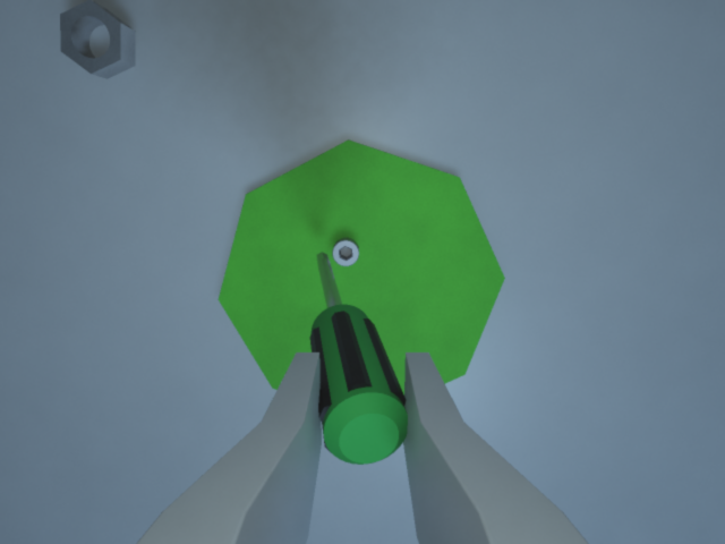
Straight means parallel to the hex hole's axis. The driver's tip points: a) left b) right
a
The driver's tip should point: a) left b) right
b
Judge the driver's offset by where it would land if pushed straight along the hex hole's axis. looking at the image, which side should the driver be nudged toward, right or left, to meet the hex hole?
right
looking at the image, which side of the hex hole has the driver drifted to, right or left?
left
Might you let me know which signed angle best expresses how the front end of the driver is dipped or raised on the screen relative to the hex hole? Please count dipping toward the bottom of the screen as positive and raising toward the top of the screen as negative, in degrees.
-6°
